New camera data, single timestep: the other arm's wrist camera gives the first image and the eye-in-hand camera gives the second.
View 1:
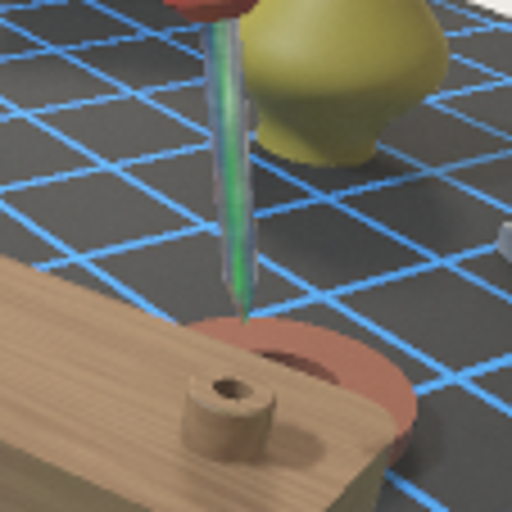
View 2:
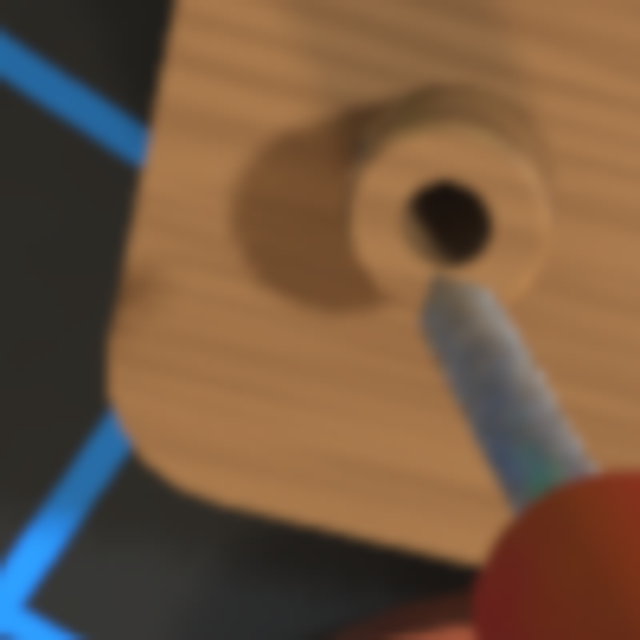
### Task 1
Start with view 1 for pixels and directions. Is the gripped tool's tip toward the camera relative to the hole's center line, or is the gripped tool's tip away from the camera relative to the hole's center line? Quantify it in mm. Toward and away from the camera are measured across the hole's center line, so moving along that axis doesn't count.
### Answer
Toward, 0.2 mm
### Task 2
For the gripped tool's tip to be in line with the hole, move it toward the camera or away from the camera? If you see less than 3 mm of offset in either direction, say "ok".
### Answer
ok
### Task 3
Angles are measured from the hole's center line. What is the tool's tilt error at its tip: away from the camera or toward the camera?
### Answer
The tip is off by 3° toward the camera.
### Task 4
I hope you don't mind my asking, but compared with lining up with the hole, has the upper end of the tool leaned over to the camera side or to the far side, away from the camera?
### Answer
Far side
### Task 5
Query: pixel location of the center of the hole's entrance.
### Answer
[233, 389]
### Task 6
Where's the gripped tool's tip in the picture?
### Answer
[244, 324]
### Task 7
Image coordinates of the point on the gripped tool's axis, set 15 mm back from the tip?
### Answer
[233, 180]
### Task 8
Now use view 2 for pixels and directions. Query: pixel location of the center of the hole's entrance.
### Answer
[446, 224]
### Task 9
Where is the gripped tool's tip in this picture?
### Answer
[437, 278]
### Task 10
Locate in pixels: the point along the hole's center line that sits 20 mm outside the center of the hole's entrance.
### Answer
[410, 388]
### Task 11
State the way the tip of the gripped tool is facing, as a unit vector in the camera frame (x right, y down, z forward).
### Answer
[-0.33, -0.46, 0.83]
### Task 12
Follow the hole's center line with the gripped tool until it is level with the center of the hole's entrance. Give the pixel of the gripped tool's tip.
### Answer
[449, 220]
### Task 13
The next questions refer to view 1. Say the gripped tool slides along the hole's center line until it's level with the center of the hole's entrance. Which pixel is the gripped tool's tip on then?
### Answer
[231, 389]
